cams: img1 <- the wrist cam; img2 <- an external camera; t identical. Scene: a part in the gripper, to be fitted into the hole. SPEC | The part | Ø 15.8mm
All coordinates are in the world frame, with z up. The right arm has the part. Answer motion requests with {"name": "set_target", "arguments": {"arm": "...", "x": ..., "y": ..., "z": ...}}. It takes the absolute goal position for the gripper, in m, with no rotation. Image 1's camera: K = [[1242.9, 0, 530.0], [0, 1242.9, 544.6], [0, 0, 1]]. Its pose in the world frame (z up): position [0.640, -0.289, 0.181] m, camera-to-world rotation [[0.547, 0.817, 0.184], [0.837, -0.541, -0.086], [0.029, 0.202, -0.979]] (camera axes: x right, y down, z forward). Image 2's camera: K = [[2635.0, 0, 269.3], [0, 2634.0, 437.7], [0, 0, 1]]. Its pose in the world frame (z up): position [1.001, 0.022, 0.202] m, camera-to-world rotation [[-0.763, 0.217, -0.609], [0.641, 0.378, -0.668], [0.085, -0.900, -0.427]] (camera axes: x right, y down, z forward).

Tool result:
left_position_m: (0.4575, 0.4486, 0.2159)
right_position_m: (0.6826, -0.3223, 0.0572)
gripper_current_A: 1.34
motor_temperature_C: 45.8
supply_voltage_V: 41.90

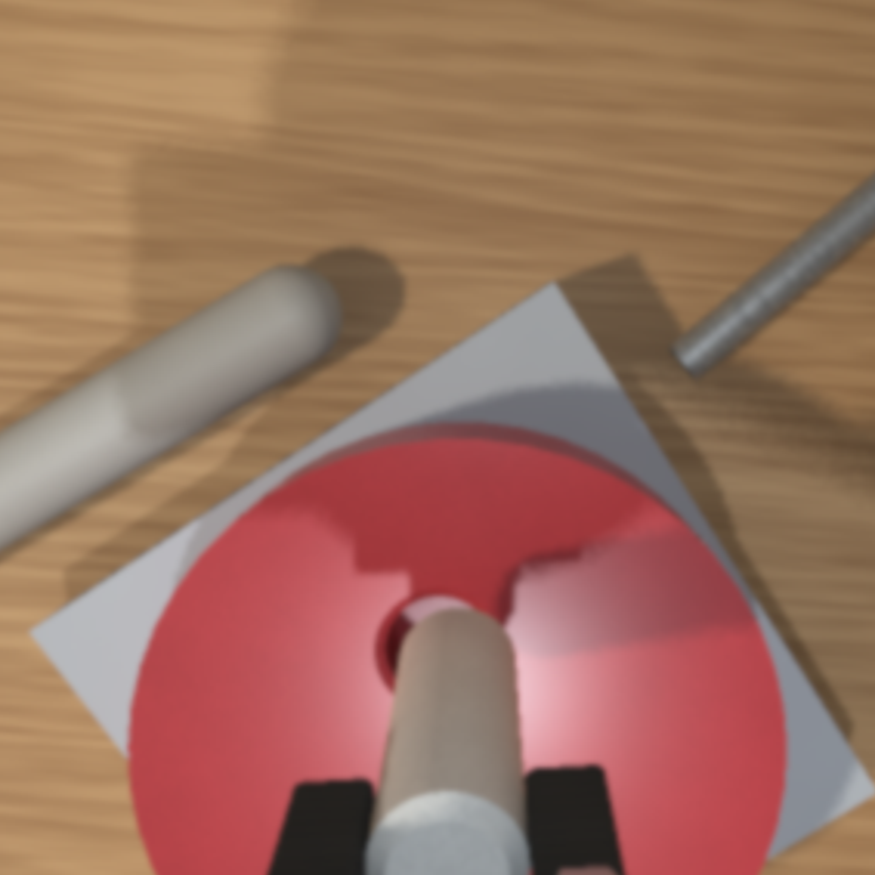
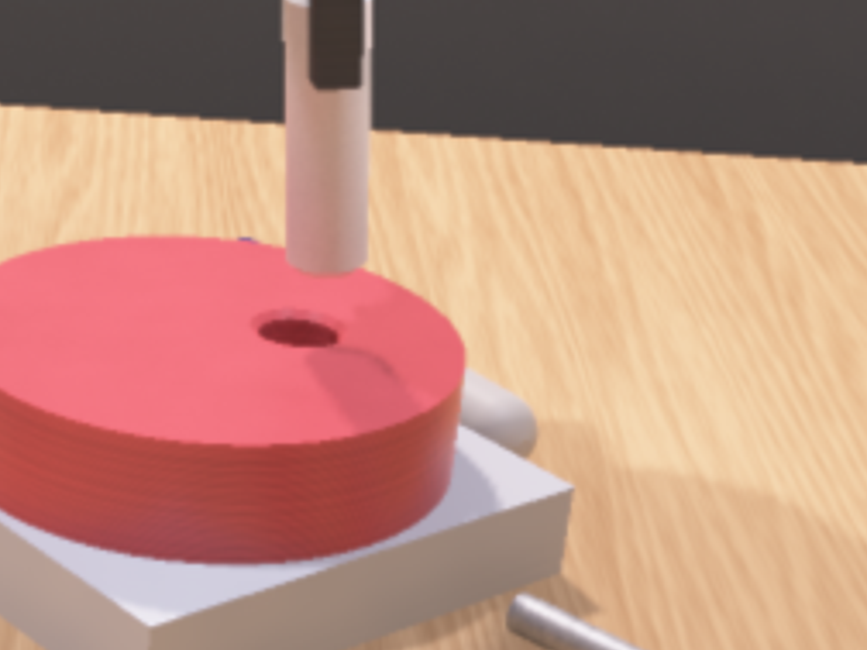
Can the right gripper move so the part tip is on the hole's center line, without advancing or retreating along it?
{"name": "set_target", "arguments": {"arm": "right", "x": 0.6837, "y": -0.3271, "z": 0.0572}}

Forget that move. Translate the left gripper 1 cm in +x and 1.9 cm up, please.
{"name": "set_target", "arguments": {"arm": "left", "x": 0.4675, "y": 0.4486, "z": 0.2349}}
